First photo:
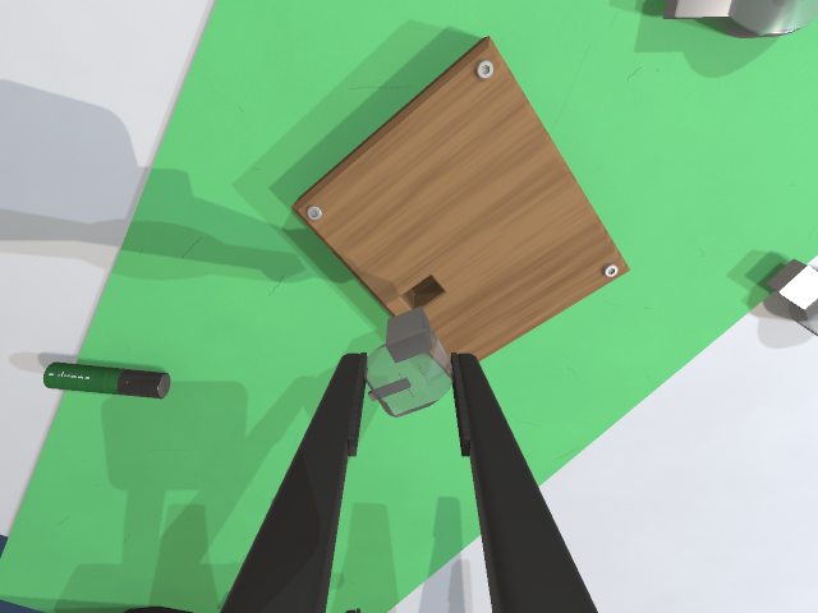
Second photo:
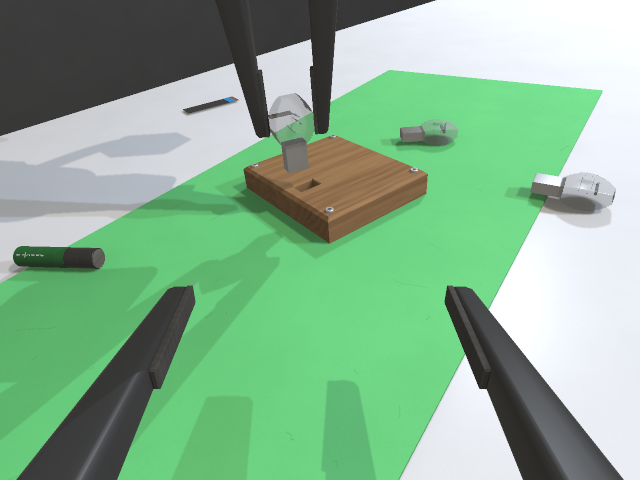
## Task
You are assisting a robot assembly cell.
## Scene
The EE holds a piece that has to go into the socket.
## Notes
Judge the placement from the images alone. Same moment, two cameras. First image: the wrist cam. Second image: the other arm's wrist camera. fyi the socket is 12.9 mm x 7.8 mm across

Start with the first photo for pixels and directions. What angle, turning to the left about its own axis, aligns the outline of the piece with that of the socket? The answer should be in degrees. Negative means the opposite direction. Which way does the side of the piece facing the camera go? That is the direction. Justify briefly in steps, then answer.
Across its leading end, its midline runs from [393, 326] to [424, 313]
Matched to the socket, that would run from [395, 329] to [422, 310]
So it's rolled about 13° to the right
=> 13
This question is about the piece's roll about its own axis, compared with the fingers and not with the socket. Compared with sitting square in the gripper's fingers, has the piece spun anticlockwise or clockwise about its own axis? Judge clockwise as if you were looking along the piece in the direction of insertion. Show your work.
Across its leading end, its midline runs from [393, 326] to [424, 313]
Square in the fingers, that would run from [391, 320] to [426, 320]
So it's rolled about 25° anticlockwise
=> anticlockwise
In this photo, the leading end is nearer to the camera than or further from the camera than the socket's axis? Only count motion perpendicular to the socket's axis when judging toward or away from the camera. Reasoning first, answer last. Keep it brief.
The first photo: leading end at [408, 320], socket at [422, 294]
The second photo: leading end at [296, 168], socket at [306, 185]
Let g be the gap along the axis, d the offset away from the first photo's camera, and s the offset to the right in the first photo
s ≈ -4.5 mm
In the first photo it looks 7.8 mm out along the axis: 0.46 g + 0.89 d + 0.03 s = 7.8
In the second photo it looks 9.2 mm out along the axis: 0.89 g - 0.46 d - 0.02 s = 9.2
Solving: g = 11.7 mm, d = 2.9 mm
=> further
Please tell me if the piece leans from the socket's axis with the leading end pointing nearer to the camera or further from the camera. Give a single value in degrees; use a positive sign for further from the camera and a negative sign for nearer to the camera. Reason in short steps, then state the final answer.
Leading end at [408, 320]
30 mm back along its center line: [408, 379]
If it were straight, that would be at [408, 379]
The difference has a component of 0.0 px further from the camera
At about 3.08 px/mm, that's 0.0 / 3.08 = 0.0 mm
Its tail end leans asin(0.0 / 30) = 0° that way
=> 0
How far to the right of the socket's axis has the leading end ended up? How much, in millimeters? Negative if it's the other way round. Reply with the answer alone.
-4.5
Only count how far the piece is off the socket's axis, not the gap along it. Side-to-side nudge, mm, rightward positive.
4.5 mm
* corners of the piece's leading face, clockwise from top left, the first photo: [388, 318], [420, 305], [429, 321], [397, 334]
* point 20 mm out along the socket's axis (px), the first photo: [423, 325]
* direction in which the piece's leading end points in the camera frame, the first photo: [0.00, -0.48, 0.87]
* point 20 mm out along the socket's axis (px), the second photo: [303, 152]
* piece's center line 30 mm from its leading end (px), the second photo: [290, 114]
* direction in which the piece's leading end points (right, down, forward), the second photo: [0.07, 0.82, 0.57]
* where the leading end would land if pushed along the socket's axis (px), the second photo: [298, 188]
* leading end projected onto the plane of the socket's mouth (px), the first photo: [408, 302]
